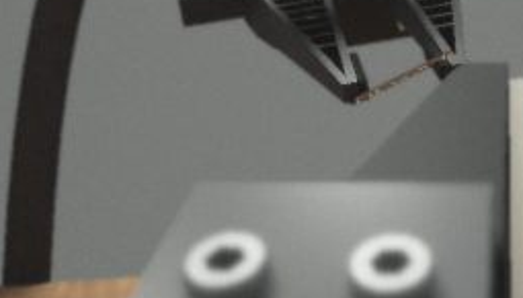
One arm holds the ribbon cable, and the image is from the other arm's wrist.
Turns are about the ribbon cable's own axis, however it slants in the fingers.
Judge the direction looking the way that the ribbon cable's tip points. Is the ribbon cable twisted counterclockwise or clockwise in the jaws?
Clockwise
